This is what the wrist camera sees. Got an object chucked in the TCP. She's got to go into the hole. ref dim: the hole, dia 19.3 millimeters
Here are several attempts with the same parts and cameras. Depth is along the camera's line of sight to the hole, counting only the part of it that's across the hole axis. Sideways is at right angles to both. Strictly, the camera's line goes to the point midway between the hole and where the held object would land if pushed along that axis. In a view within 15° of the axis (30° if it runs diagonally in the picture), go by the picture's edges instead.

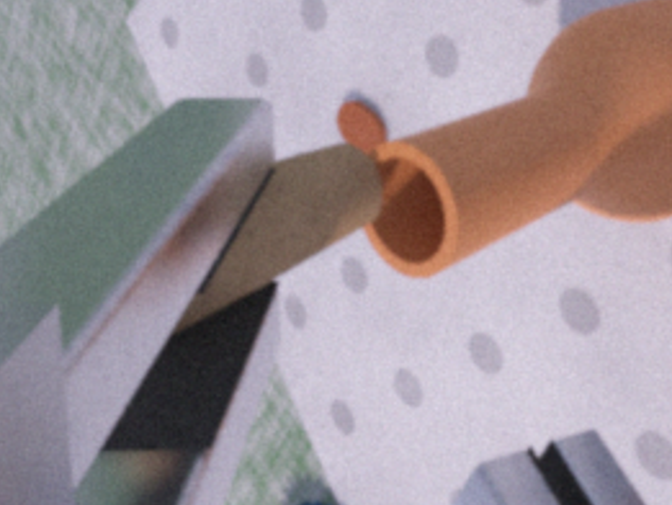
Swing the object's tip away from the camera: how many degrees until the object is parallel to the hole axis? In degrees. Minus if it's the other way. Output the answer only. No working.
-3
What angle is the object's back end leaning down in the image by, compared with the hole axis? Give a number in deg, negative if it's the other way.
2

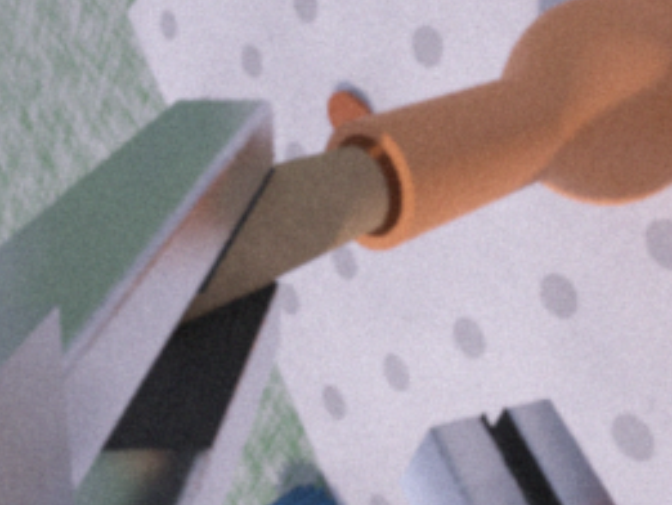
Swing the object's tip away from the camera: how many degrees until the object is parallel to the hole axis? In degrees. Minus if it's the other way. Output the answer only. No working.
0
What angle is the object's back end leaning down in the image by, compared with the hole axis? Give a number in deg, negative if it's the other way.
0

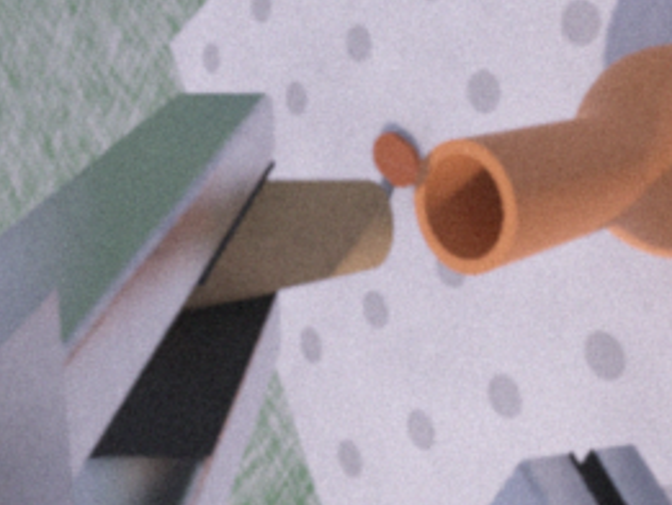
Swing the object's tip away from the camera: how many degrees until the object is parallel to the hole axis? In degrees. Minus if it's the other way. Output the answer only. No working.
6
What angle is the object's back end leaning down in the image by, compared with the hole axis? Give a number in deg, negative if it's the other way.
-7

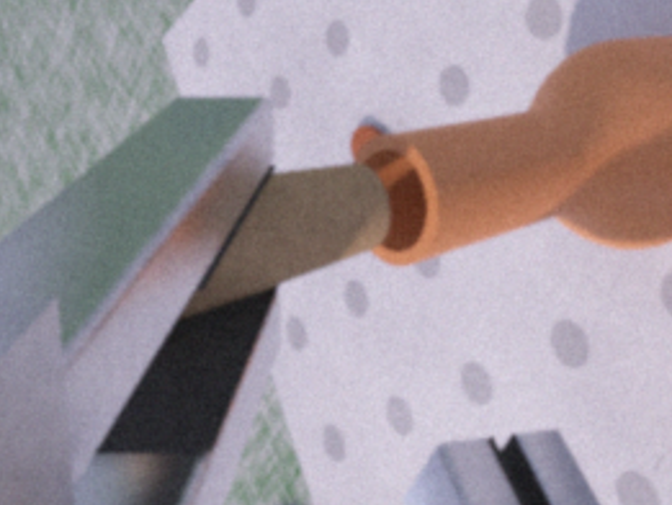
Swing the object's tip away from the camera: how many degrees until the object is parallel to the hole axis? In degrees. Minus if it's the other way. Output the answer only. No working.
0
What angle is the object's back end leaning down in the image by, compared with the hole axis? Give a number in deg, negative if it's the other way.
0

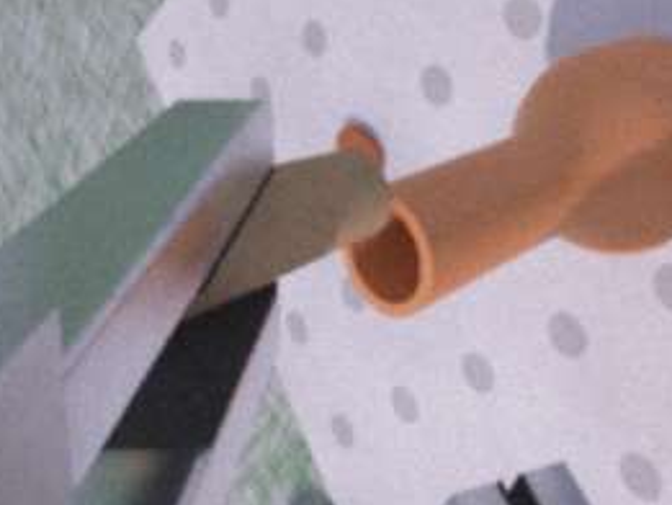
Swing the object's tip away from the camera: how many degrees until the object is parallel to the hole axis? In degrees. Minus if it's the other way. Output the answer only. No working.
2
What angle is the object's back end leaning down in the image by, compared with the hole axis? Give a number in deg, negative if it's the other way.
-1

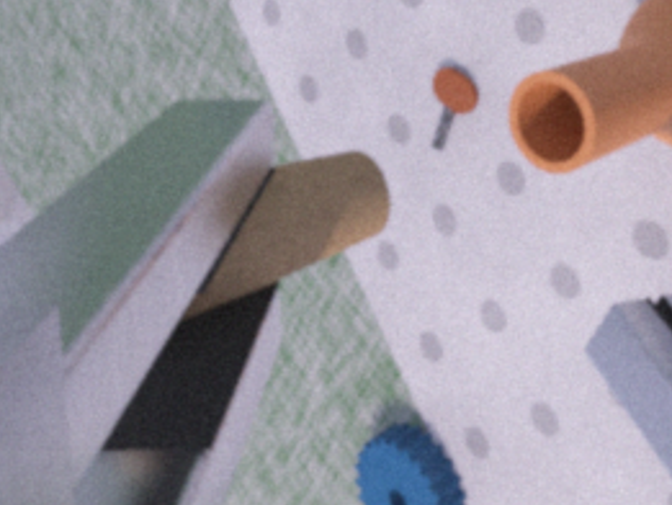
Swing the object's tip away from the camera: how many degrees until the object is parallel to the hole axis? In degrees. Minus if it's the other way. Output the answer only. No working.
2
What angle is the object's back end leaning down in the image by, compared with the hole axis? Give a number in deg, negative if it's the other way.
-2

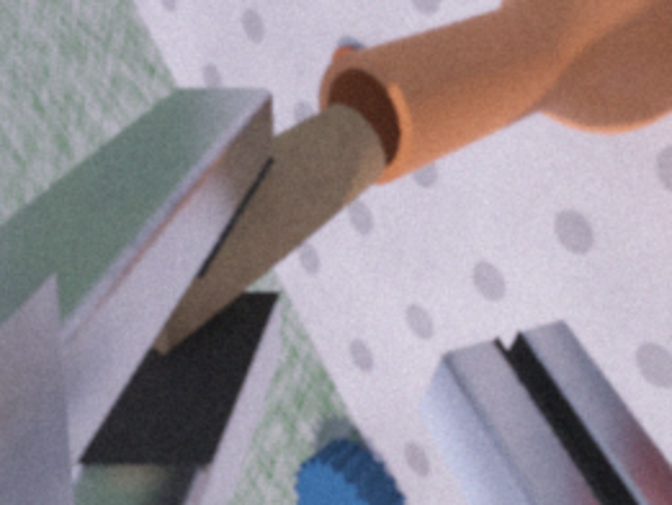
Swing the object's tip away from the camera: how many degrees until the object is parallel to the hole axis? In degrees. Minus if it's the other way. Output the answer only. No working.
5
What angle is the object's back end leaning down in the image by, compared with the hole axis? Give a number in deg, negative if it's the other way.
10

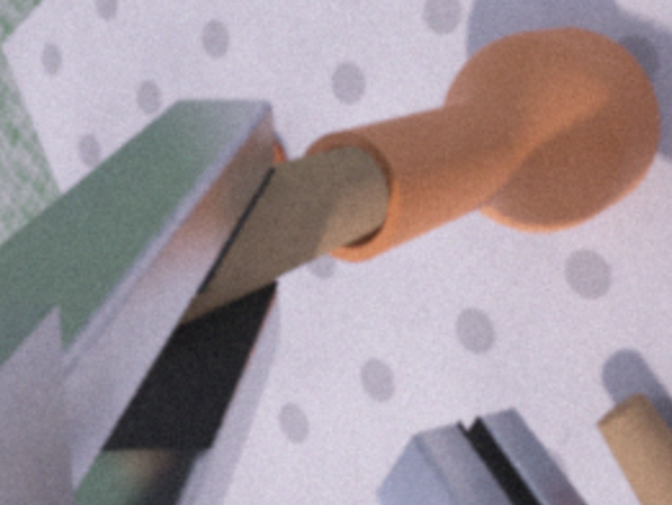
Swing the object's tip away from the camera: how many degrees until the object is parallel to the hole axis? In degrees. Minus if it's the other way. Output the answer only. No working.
11
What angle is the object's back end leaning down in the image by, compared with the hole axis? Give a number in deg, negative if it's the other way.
1
